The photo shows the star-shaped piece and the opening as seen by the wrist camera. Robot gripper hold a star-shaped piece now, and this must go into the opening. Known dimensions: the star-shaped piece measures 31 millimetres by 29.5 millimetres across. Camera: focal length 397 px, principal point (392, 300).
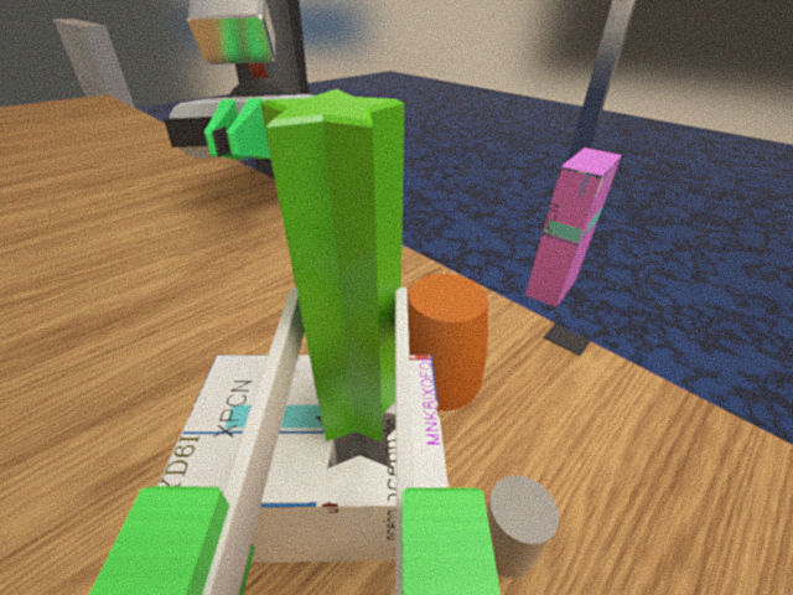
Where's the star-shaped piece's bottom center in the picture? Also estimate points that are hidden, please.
(357, 411)
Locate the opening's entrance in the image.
(361, 429)
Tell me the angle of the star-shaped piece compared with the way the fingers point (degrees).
91
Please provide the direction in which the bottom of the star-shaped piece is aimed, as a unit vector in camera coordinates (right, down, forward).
[0.00, 0.78, 0.62]
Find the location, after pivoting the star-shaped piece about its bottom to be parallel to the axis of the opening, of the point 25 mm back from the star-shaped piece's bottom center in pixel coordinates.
(354, 364)
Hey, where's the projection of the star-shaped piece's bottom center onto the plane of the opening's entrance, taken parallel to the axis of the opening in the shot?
(357, 415)
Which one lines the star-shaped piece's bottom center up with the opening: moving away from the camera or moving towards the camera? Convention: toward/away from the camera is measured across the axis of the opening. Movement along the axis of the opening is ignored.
Towards
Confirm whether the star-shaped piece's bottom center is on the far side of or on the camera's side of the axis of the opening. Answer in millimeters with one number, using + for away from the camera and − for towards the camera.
+6
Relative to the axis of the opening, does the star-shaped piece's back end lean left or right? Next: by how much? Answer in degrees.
1 deg left
